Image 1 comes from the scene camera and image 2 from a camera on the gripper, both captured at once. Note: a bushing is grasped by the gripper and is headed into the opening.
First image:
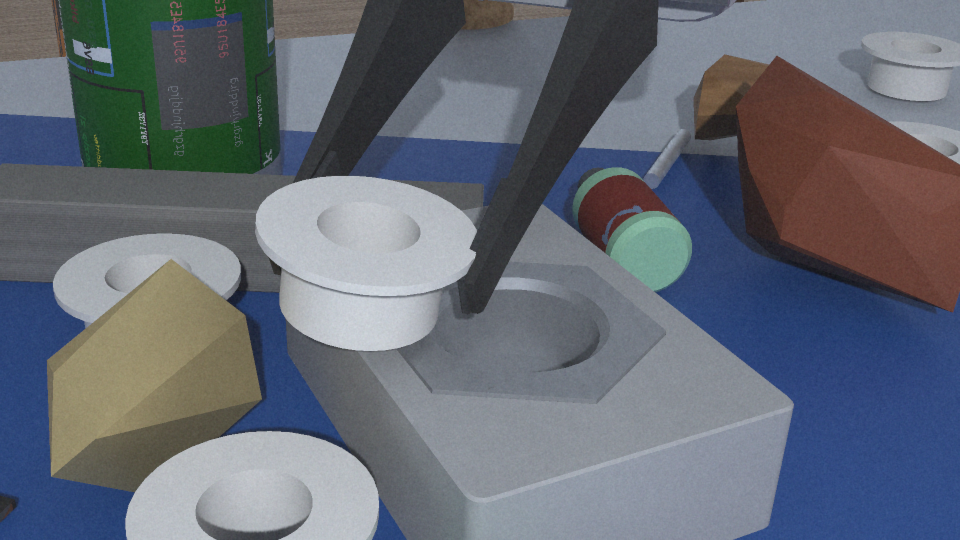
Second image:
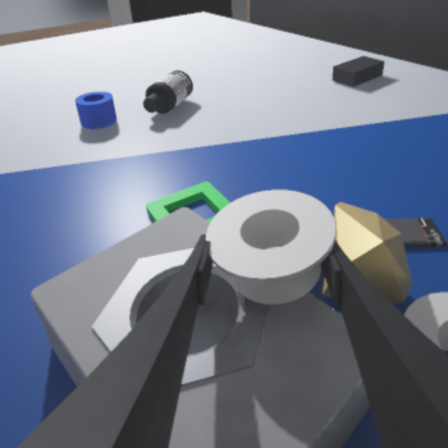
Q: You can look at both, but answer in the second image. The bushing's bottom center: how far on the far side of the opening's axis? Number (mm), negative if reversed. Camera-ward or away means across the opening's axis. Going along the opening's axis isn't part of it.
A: 9.9
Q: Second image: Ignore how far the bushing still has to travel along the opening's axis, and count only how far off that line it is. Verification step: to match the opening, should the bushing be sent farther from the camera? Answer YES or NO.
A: NO
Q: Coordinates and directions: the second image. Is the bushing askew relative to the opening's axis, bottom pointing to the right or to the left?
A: Right
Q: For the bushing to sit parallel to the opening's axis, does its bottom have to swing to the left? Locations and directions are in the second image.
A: Yes
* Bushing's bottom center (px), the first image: (359, 304)
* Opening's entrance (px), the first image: (517, 321)
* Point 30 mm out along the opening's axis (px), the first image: (526, 188)
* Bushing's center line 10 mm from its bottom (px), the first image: (364, 262)
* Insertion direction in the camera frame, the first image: [-0.04, 0.88, 0.47]
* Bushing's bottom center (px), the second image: (275, 267)
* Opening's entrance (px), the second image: (187, 304)
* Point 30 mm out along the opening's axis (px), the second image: (178, 236)
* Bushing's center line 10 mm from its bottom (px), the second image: (272, 246)
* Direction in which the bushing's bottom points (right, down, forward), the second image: [0.14, 0.86, 0.50]
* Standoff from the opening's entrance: 4.2 mm
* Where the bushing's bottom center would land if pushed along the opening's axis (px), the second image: (275, 275)
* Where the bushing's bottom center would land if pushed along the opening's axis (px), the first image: (359, 322)
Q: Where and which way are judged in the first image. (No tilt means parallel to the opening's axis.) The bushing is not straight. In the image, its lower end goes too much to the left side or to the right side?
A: left
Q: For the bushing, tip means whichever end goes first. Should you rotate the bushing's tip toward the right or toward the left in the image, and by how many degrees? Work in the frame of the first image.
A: Toward the right, 6.9°
